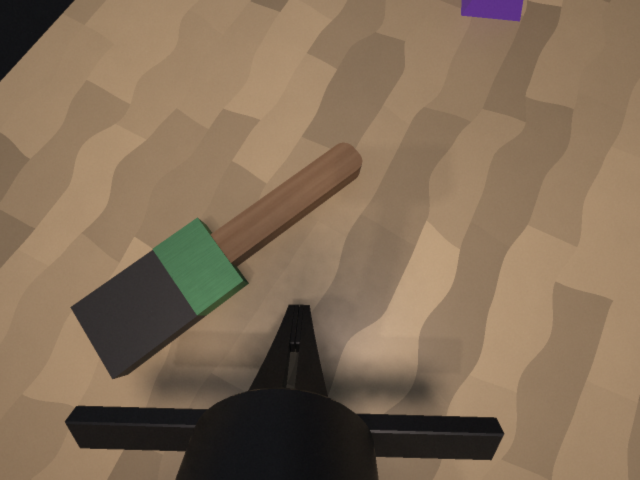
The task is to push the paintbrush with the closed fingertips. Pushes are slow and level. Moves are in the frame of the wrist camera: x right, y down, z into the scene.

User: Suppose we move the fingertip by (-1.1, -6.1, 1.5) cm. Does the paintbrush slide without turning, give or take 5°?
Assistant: No

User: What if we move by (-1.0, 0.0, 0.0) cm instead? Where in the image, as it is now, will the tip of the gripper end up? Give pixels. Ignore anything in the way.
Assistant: (278, 308)
